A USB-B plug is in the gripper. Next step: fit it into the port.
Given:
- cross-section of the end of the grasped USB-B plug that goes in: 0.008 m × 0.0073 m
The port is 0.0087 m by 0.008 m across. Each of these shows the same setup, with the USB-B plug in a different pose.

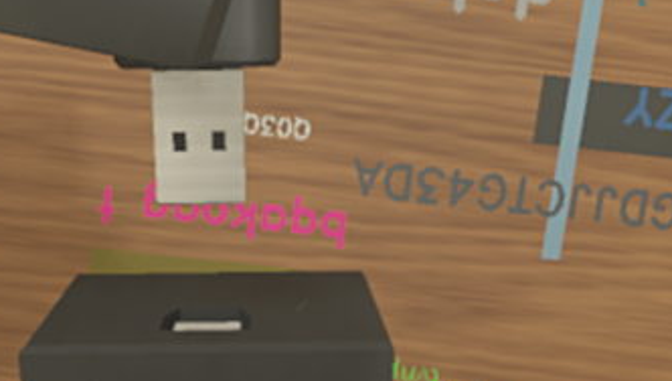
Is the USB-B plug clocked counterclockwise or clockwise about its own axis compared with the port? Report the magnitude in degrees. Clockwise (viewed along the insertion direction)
0°
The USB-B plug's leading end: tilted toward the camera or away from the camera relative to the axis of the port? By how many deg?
0°
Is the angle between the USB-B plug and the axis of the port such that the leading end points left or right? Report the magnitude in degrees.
0°
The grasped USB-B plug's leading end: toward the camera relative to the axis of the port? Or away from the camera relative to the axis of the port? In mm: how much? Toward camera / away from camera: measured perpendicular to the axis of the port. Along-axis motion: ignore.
0 mm
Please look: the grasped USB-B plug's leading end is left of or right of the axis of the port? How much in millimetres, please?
0 mm
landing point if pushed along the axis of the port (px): (207, 318)
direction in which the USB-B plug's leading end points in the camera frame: [0.02, 0.95, 0.32]
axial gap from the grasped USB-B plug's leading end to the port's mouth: 12 mm

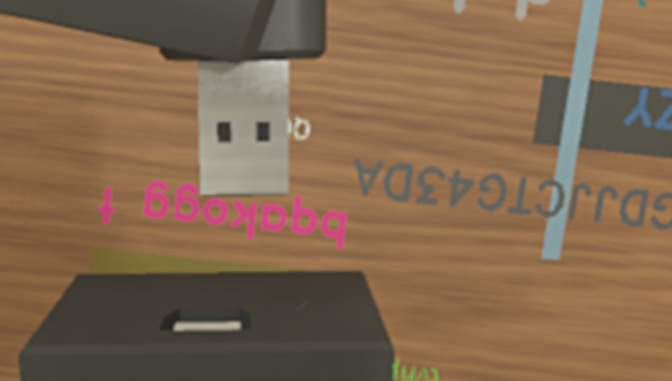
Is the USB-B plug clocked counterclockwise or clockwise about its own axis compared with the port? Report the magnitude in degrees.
1° counterclockwise
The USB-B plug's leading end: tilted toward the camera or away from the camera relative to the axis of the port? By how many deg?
3° toward
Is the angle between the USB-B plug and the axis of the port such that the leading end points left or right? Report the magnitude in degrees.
0°
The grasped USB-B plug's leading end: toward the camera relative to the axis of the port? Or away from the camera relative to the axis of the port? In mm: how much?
0 mm
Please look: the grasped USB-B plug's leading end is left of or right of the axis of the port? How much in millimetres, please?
4 mm right
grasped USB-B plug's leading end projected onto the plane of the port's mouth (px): (246, 317)
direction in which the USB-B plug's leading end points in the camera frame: [0.01, 0.96, 0.27]
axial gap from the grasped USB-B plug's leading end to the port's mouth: 12 mm
